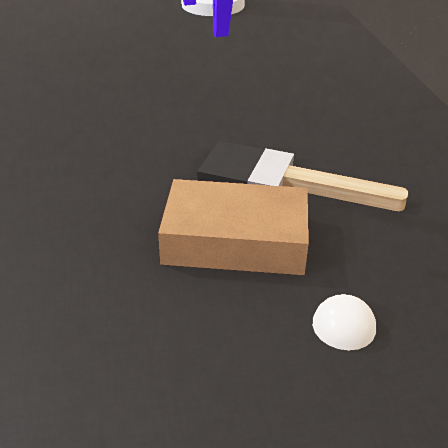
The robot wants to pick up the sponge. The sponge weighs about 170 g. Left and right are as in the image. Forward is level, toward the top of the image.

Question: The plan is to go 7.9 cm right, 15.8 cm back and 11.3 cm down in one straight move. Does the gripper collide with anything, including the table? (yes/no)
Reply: no
